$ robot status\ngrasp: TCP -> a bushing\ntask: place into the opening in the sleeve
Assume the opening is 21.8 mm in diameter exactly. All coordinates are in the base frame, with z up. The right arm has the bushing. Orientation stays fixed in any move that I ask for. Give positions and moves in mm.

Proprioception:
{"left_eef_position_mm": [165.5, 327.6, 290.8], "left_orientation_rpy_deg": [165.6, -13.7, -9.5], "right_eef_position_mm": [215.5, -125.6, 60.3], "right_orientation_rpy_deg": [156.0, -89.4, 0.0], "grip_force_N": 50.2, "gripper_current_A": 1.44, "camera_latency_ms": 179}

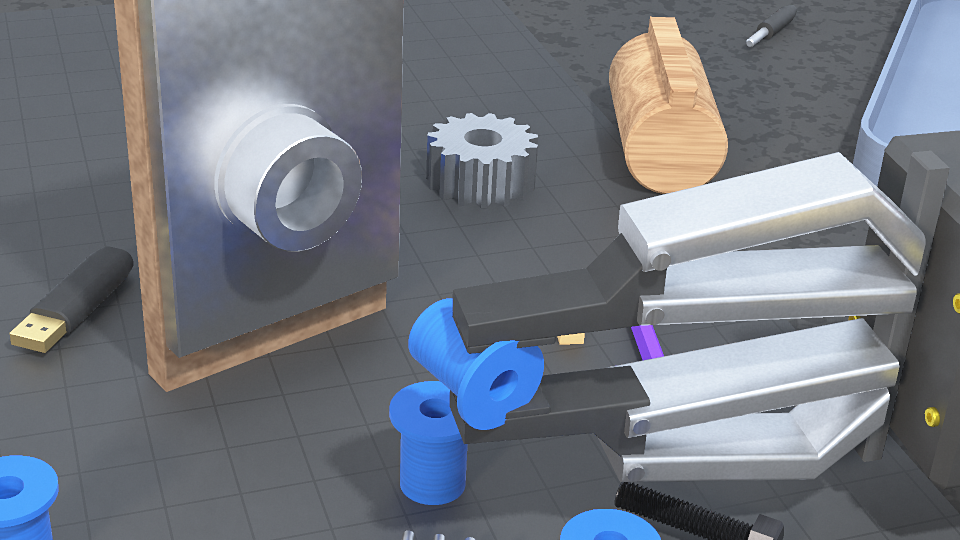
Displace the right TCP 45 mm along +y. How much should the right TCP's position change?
[0.0, 45.0, 0.0]
